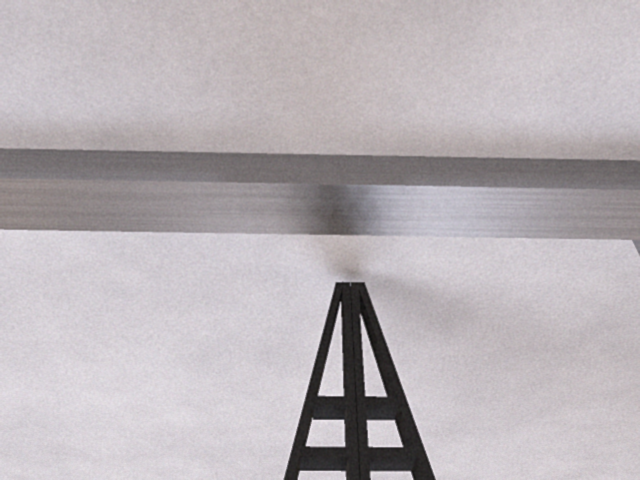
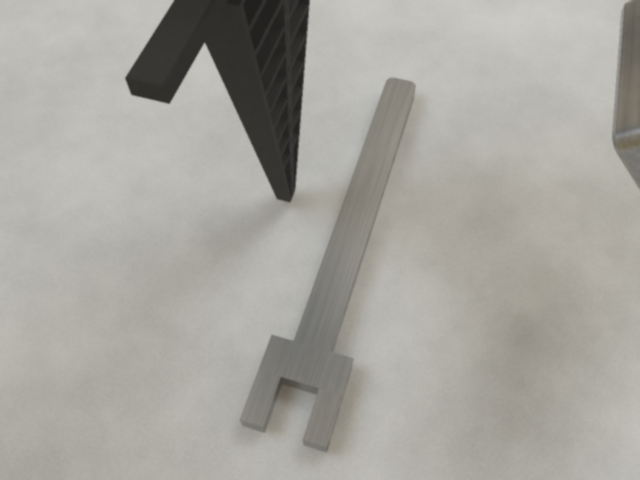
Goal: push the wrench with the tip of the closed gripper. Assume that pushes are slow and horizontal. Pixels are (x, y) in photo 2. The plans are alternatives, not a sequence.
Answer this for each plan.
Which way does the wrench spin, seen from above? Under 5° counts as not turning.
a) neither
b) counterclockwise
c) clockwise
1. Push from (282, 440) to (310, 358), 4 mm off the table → a
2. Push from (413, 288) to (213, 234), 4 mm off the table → c
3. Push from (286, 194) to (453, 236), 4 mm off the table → c
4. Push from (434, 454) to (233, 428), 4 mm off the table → c
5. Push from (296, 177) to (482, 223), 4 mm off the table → c
